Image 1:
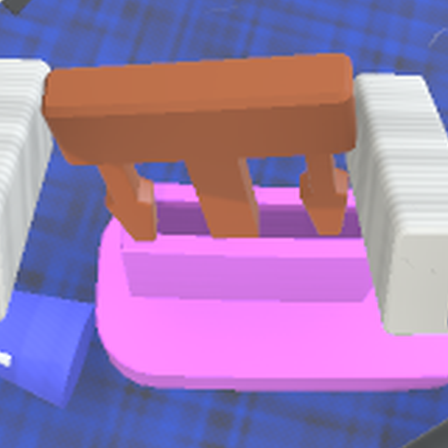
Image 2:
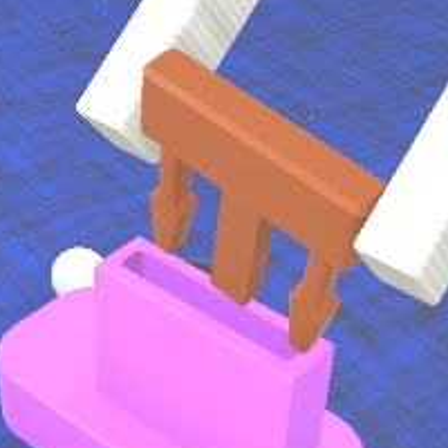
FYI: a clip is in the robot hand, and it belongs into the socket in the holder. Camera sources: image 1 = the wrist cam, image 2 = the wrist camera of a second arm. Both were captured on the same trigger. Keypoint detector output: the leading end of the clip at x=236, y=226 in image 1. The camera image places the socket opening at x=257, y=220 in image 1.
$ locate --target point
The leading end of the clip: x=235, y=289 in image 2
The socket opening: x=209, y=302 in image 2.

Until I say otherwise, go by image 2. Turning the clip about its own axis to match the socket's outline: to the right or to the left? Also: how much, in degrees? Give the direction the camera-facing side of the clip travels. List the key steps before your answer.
Across its lower end, its midline runs from x=162, y=235 to x=312, y=345
Matched to the socket, that would run from x=162, y=235 to x=312, y=345
So it's rolled about 0°
Final answer: 0°

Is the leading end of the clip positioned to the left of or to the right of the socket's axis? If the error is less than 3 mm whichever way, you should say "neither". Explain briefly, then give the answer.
Lower end at x=235, y=289, socket at x=209, y=302
Gap along the axis ≈ 3.6 mm
Pushed straight in, it lands at x=234, y=305
Its miss has a component of 24.3 px to the right
Scale that way ≈ 5.83 px/mm
Offset = 24.3 / 5.83 = 4.2 mm
Final answer: right

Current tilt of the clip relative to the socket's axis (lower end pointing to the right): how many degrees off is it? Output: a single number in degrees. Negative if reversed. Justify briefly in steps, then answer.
Lower end at x=235, y=289
30 mm back along its center line: x=254, y=171
If it were straight, that would be at x=246, y=137
The difference has a component of 9.7 px to the right
At about 6.67 px/mm, that's 9.7 / 6.67 = 1.5 mm
Its top leans asin(1.5 / 30) = 3° that way, so its lower end points to the left
Final answer: -3

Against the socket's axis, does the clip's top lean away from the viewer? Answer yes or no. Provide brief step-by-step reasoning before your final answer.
Lower end at x=235, y=289
30 mm back along its center line: x=254, y=171
If it were straight, that would be at x=246, y=137
The difference has a component of 27.0 px toward the viewer
At about 3.59 px/mm, that's 27.0 / 3.59 = 7.5 mm
Its top leans asin(7.5 / 30) = 14° that way, so its lower end points away from the viewer
Final answer: no
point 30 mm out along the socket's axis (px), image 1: x=271, y=154
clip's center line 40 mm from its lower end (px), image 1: x=191, y=82
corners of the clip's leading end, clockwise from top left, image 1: x=135, y=216, x=340, y=207, x=341, y=234, x=133, y=243
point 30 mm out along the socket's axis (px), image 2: x=218, y=154
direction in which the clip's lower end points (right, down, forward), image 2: [-0.07, 0.62, 0.78]
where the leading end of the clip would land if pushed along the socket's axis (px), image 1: x=235, y=232

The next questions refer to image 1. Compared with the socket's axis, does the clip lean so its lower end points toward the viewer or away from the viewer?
toward

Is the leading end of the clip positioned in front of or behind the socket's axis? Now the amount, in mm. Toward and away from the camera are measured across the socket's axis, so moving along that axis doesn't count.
in front, 2.7 mm

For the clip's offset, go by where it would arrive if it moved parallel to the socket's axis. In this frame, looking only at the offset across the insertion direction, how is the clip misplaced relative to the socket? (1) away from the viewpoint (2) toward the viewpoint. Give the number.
2
